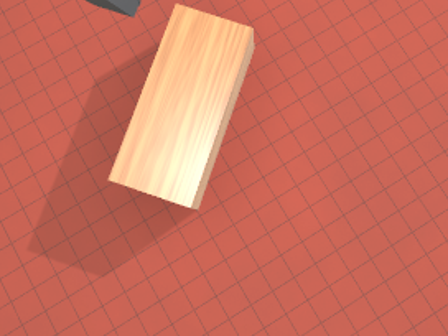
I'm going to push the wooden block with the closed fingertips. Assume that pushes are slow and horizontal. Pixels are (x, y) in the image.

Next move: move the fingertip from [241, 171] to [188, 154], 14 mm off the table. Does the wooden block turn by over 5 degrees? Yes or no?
Yes
